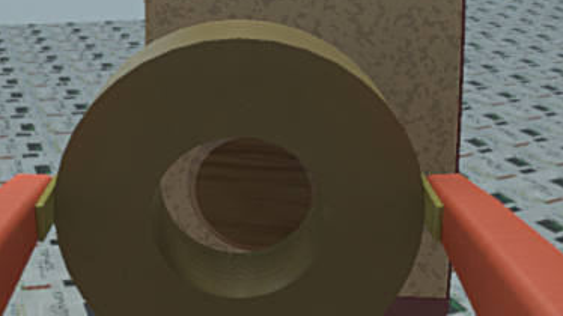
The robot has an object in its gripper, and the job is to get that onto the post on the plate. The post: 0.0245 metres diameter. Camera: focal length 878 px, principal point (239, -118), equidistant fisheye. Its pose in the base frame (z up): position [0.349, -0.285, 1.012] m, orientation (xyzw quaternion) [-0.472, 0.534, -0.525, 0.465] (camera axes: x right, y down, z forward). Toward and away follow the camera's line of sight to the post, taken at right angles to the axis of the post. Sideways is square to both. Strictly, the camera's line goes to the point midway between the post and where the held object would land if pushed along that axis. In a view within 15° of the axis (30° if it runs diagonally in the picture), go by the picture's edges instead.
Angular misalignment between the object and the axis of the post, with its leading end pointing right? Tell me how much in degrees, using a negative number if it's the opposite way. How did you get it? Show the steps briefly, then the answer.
Leading end at (239, 181)
10 mm back along its center line: (239, 204)
If it were straight, that would be at (224, 204)
The difference has a component of 12.5 px right
At about 6.7 px/mm, that's 12.5 / 6.7 = 1.9 mm
Its rear end leans asin(1.9 / 10) = 11° that way, so its leading end points left
So: -11
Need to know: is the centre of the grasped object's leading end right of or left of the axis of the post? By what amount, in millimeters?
2.9 mm left
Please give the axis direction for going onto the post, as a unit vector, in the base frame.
[0.94, -0.34, 0.00]
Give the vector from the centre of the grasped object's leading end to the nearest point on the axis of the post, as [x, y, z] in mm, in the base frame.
[0.0, -0.1, -5.7]
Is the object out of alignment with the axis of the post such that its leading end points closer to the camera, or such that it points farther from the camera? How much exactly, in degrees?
7 degrees farther
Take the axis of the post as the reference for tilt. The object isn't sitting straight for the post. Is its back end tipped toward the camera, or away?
Toward
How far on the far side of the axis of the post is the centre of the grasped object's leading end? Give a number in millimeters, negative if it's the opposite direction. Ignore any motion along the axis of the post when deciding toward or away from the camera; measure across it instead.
-4.9
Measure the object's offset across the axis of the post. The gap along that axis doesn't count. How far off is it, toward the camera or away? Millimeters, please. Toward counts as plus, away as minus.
+4.9 mm
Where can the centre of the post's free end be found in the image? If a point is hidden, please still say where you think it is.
(252, 193)
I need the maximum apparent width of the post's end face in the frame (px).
119
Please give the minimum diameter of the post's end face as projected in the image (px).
106
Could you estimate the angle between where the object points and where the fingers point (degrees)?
0
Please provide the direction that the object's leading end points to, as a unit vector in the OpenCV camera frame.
[0.00, 0.00, 1.00]
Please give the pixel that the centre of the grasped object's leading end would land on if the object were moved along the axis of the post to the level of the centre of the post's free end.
(252, 162)
